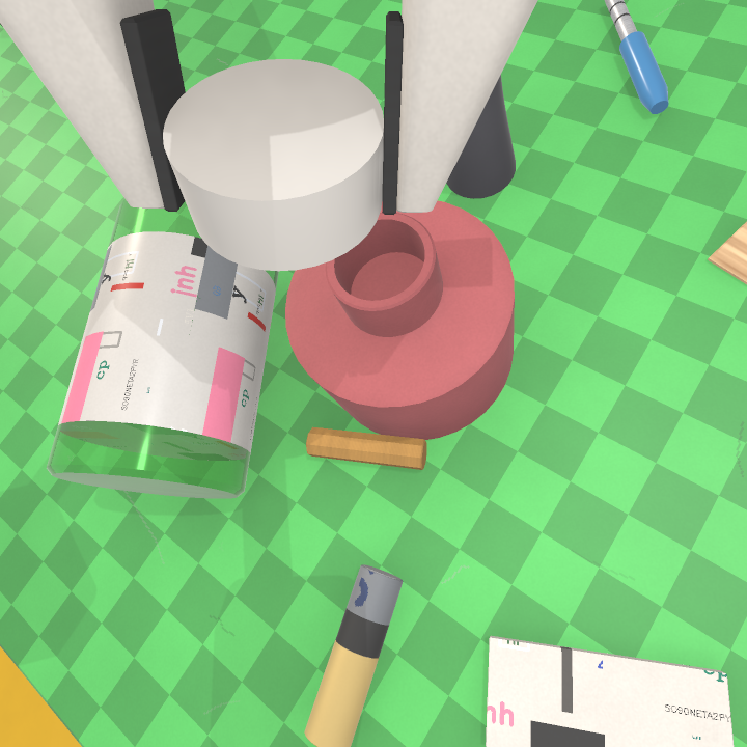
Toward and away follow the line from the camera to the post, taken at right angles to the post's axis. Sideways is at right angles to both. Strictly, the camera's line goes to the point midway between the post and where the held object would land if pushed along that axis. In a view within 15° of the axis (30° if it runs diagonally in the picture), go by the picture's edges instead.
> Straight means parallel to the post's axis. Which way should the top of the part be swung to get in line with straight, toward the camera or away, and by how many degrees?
Toward the camera, 3°
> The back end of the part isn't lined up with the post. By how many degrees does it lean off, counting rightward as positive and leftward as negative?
+16°
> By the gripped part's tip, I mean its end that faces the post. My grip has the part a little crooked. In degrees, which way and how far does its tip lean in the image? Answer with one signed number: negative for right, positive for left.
16°
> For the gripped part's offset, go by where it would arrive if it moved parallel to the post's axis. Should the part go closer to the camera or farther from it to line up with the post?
Farther
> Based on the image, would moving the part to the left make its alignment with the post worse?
Yes
